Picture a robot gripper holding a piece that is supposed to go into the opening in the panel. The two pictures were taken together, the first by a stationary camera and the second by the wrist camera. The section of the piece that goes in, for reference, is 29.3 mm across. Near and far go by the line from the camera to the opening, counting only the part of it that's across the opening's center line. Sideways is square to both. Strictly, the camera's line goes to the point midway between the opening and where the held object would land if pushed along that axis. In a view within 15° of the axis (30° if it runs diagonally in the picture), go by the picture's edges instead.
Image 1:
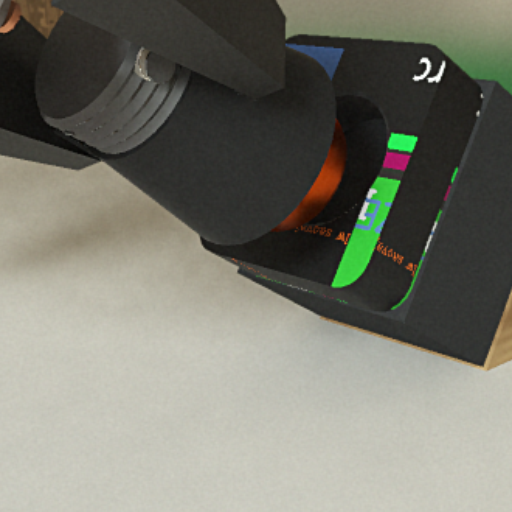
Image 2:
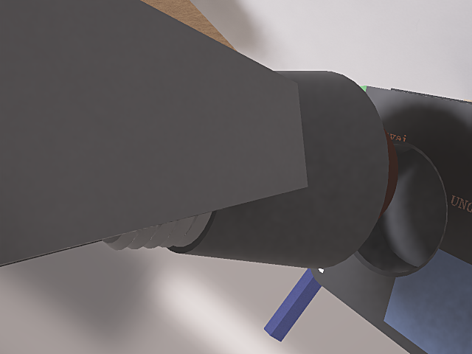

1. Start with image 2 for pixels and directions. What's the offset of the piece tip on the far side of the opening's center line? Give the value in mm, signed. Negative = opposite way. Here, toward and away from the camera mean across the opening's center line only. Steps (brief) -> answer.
Image 2: tip at [350, 172], opening at [386, 207]
Image 1: tip at [297, 171], opening at [326, 156]
Let g be the gap along the axis, d the offset away from image 2's camera, and s the offset downward in image 2
s ≈ -8.8 mm
In image 2 it looks 8.0 mm out along the axis: 0.66 g + 0.75 d + 0.04 s = 8.0
In image 1 it looks 3.4 mm out along the axis: 0.72 g - 0.56 d + 0.4 s = 3.4
Solving: g = 10.8 mm, d = 1.6 mm
So: +1.6
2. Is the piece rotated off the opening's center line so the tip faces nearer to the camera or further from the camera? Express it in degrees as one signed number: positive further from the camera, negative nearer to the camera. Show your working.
If it were straight, the piece would be seen about 46° from end-on
It's seen about 43° from end-on
Its tail end leans 46 - 43 = 3° nearer to the camera, so its tip points further from the camera
So: +3
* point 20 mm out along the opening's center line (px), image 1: [272, 119]
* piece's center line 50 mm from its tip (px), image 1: [126, 71]
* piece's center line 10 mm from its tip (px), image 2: [320, 170]
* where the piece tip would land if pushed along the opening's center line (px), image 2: [381, 173]
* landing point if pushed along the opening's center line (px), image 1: [326, 190]
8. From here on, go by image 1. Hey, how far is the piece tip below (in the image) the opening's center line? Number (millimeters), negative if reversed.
+6.3
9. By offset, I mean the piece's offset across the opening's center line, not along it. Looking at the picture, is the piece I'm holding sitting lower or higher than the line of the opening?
lower
